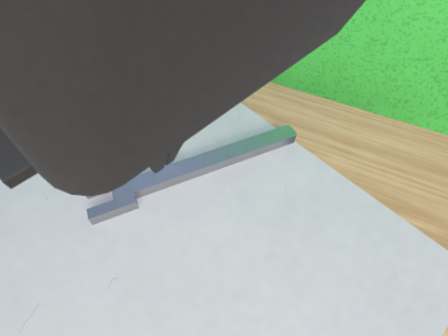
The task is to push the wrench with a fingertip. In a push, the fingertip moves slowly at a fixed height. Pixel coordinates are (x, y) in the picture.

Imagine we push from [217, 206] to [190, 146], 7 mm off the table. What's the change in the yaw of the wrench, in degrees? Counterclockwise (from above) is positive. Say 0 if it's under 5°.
22
